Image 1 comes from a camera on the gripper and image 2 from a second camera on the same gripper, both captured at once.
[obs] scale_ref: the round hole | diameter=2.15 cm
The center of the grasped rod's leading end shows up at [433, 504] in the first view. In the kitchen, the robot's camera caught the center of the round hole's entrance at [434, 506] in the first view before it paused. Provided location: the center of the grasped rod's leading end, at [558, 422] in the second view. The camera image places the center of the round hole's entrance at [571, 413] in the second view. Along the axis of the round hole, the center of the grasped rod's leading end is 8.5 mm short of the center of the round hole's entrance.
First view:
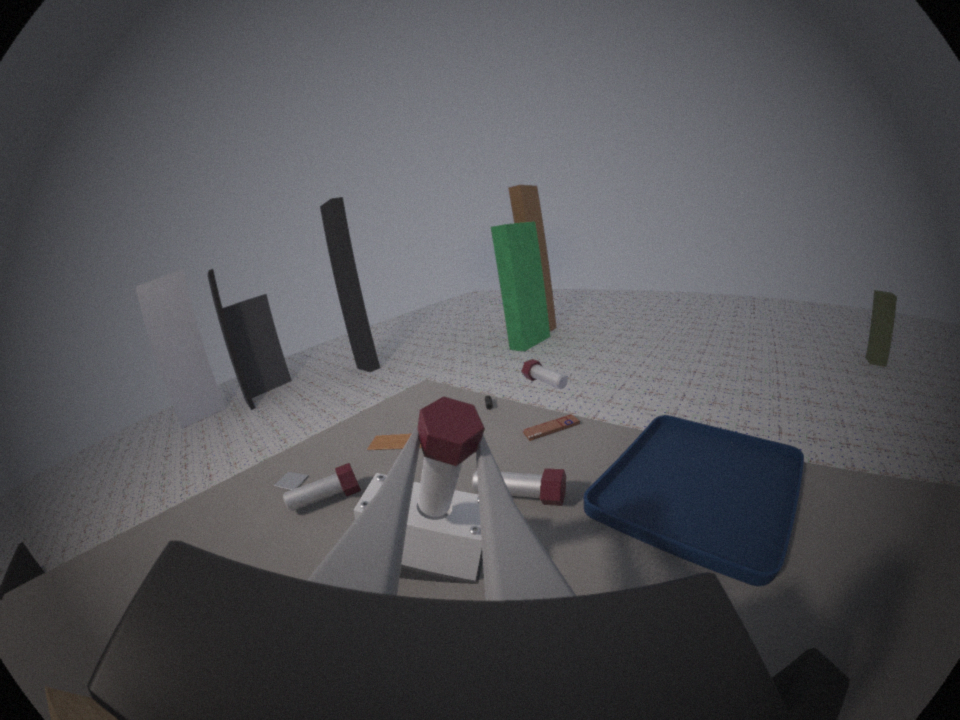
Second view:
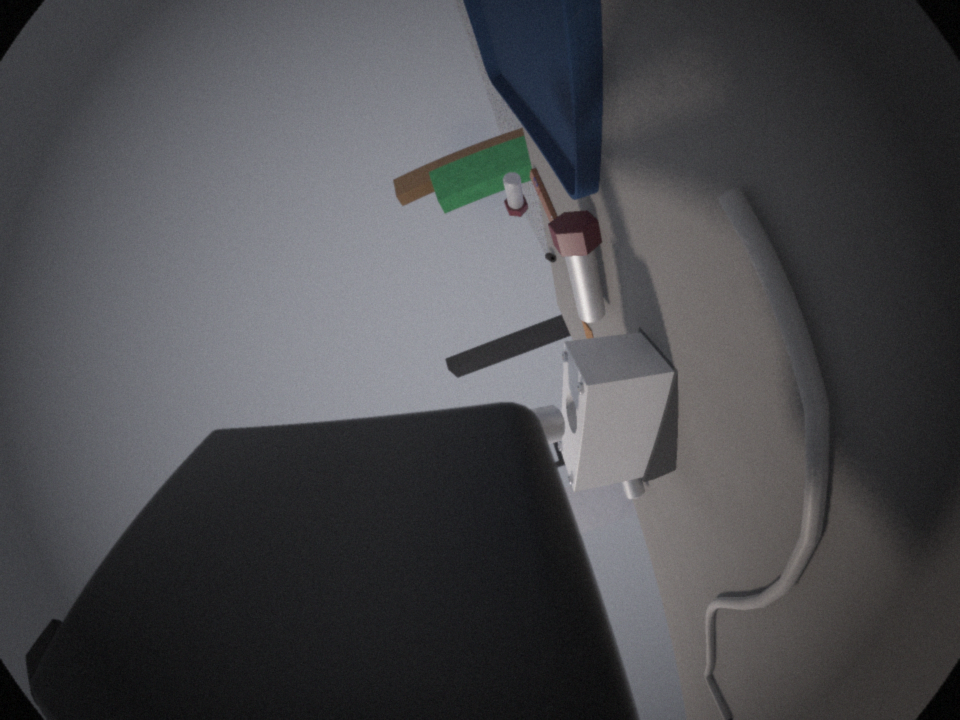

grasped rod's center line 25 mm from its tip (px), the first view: [438, 480]
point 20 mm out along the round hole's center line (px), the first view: [435, 483]
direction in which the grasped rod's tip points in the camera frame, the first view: [-0.20, 0.80, 0.57]
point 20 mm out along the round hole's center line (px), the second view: [533, 419]
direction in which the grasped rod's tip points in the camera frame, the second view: [0.96, -0.13, 0.25]
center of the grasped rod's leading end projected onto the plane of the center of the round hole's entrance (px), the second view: [574, 419]
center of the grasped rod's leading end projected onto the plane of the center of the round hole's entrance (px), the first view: [433, 514]
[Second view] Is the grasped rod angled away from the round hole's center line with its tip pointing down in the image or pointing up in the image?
up
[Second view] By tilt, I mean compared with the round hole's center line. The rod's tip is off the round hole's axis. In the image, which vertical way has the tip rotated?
Up
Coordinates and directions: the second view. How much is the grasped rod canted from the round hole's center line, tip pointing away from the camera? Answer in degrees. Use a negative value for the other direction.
14
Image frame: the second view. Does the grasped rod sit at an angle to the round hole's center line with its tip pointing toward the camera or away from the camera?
away
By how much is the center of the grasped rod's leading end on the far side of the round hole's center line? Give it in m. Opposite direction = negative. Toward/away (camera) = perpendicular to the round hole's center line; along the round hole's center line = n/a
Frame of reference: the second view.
-0.005
